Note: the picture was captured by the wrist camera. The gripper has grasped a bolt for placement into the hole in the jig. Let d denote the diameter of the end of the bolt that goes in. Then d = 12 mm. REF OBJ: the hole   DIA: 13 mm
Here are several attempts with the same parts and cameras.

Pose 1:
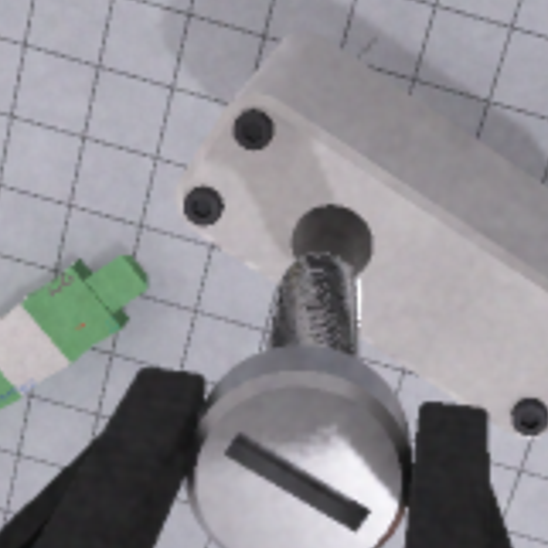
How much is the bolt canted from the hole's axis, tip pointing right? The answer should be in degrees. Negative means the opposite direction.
-4

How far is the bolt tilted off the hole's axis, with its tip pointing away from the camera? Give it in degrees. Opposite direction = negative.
5

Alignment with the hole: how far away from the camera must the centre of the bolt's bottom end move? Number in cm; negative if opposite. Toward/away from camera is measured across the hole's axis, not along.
-0.21

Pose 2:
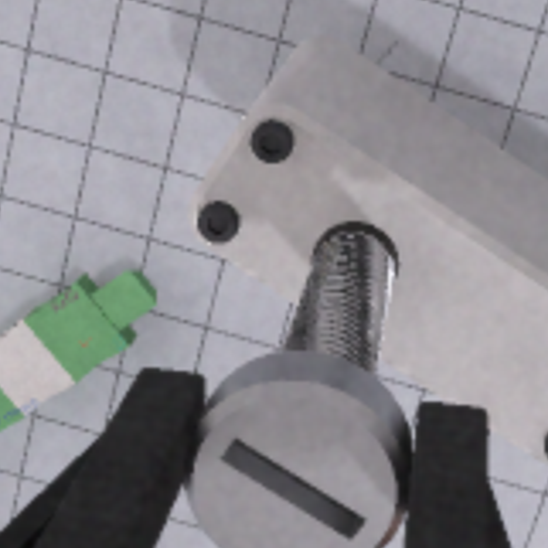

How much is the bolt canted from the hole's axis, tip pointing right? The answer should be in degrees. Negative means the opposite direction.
0

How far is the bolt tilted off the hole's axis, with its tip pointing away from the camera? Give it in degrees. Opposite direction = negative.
0

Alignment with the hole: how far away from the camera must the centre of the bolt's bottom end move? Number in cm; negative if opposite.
0.00

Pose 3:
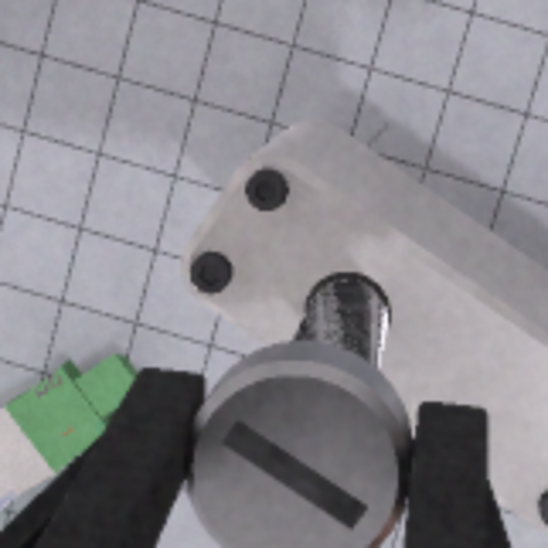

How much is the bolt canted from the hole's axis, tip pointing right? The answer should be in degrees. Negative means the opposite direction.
0

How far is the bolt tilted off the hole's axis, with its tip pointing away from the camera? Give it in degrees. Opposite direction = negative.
0

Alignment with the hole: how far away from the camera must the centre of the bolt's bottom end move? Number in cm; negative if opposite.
-0.02

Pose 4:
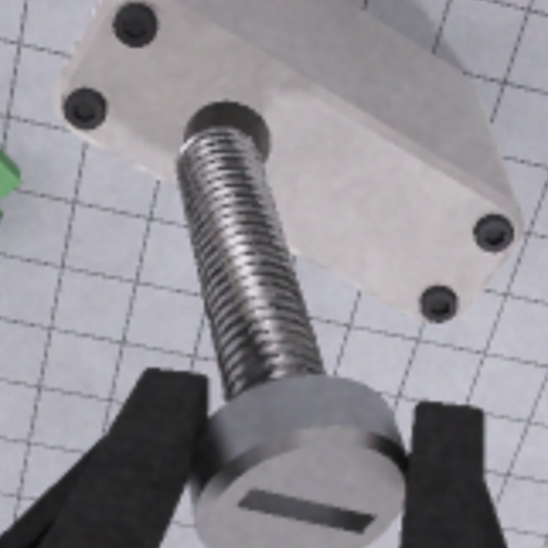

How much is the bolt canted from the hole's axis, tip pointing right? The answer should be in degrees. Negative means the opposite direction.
-14

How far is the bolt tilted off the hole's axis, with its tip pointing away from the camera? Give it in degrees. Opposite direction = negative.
-11

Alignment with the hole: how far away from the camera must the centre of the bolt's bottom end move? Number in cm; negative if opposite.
0.23

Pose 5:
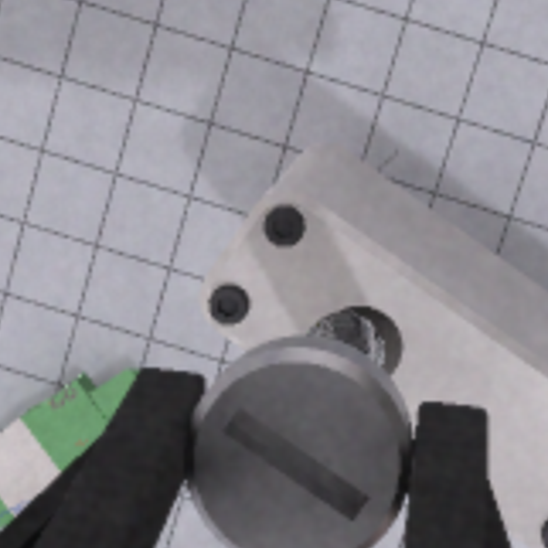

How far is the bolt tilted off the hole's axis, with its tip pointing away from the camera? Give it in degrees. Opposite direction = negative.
7

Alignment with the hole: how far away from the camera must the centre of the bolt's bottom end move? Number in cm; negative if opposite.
0.08

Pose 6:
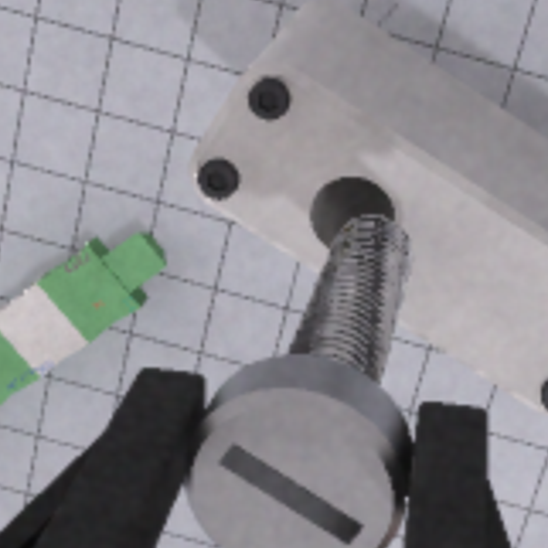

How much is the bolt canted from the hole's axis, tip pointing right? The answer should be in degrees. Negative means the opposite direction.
1

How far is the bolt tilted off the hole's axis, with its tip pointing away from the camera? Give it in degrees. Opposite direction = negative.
-3

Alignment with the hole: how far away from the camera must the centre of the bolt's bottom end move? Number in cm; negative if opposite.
-0.10
